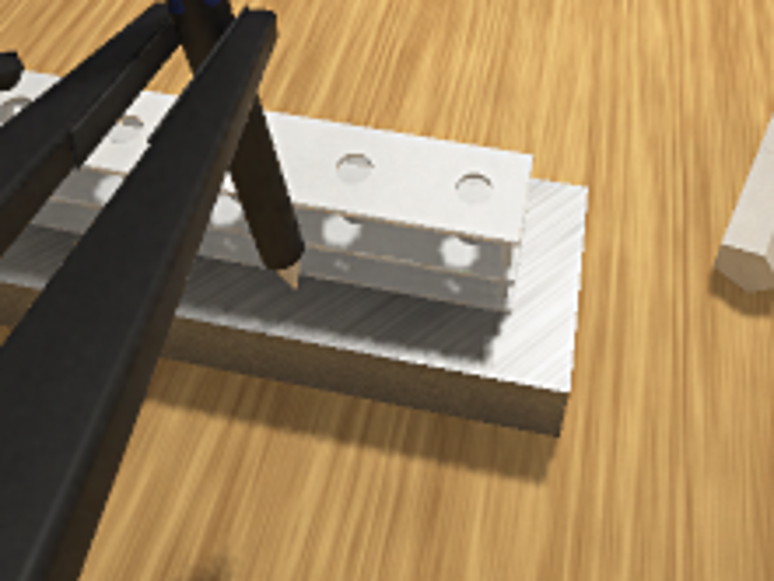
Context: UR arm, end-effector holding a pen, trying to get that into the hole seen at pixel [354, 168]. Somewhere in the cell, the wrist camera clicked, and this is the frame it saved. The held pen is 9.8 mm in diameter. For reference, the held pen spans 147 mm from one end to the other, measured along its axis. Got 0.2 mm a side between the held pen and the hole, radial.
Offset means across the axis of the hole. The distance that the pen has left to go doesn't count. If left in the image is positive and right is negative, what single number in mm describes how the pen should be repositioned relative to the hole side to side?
-18.4 mm

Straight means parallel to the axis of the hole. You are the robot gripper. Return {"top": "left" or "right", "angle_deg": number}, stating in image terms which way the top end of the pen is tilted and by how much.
{"top": "left", "angle_deg": 4.3}

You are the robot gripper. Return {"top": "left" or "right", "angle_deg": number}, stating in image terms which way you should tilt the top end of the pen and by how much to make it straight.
{"top": "right", "angle_deg": 4.3}

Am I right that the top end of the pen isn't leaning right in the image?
Yes

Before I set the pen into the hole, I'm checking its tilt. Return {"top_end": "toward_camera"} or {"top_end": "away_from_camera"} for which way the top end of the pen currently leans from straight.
{"top_end": "away_from_camera"}

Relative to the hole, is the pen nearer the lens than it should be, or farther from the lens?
Nearer

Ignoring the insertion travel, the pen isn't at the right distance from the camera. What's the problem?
It's too close to the camera.
